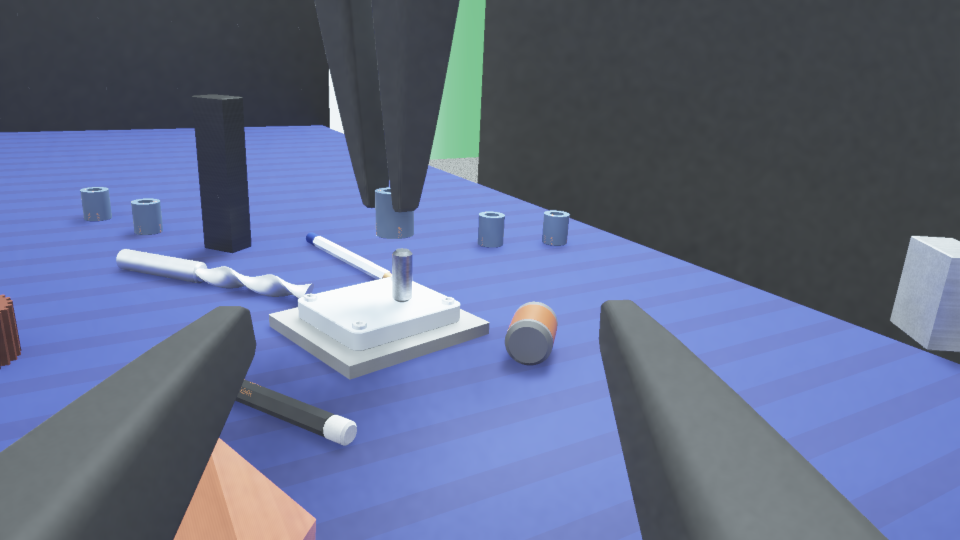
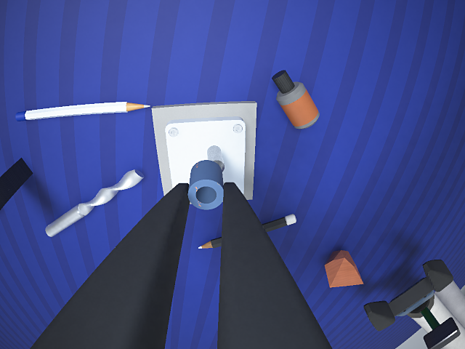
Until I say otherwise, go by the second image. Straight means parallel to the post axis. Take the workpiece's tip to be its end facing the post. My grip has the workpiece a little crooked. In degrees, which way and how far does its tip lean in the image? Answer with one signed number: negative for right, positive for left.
-2.7°

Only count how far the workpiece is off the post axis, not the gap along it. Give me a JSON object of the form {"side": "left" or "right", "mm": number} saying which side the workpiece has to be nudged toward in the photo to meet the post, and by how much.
{"side": "right", "mm": 6.3}

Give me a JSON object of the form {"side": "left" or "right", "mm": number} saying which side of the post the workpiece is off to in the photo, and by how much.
{"side": "left", "mm": 6.3}
